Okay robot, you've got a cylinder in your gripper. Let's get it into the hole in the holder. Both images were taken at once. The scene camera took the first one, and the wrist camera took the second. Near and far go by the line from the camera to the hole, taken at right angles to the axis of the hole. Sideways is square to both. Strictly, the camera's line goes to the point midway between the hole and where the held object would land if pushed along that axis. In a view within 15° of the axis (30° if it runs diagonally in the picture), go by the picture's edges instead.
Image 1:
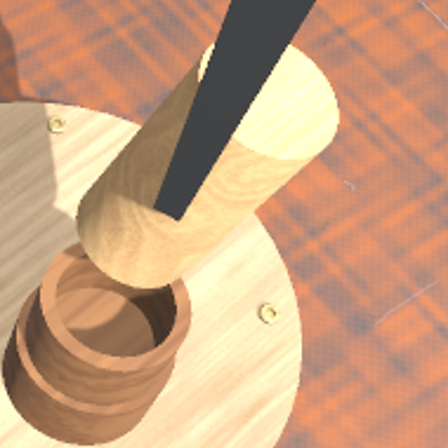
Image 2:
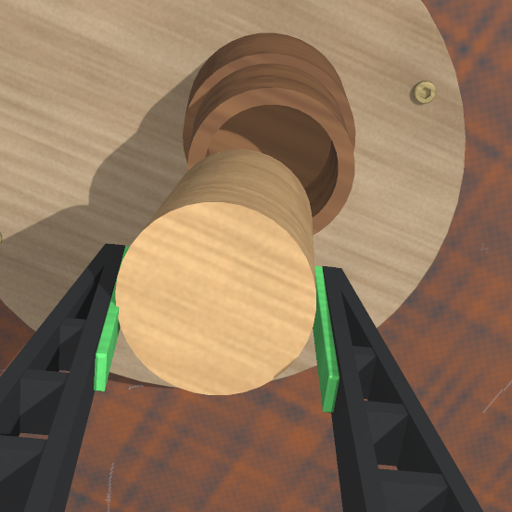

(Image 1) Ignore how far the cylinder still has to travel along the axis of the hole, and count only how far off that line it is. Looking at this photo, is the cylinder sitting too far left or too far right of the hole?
It's sitting too far left.
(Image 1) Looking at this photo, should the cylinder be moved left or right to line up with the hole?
It should be moved right.
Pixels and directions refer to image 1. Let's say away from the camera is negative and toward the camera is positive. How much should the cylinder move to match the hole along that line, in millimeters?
+5.6 mm
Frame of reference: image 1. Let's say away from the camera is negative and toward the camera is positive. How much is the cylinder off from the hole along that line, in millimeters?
-5.6 mm
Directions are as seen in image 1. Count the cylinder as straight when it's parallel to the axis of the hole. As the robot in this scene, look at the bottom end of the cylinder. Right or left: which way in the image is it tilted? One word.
left
